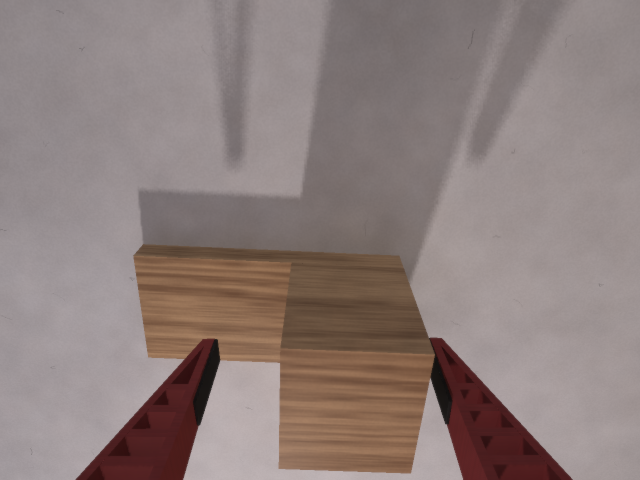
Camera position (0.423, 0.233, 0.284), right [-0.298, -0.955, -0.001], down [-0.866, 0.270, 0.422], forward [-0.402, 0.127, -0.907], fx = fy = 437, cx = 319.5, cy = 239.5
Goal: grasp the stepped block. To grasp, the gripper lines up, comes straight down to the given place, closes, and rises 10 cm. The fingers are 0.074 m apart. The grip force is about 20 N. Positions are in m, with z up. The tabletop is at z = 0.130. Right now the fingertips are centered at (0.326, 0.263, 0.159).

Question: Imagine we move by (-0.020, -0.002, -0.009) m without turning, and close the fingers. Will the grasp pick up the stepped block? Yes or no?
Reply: Yes

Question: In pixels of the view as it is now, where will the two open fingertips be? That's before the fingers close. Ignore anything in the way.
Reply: (248, 372) and (434, 371)

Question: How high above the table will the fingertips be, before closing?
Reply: 0.019 m

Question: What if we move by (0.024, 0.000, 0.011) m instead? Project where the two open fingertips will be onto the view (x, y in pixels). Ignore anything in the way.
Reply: (182, 315) and (418, 314)

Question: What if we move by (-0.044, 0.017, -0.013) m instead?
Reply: (228, 416) and (399, 415)
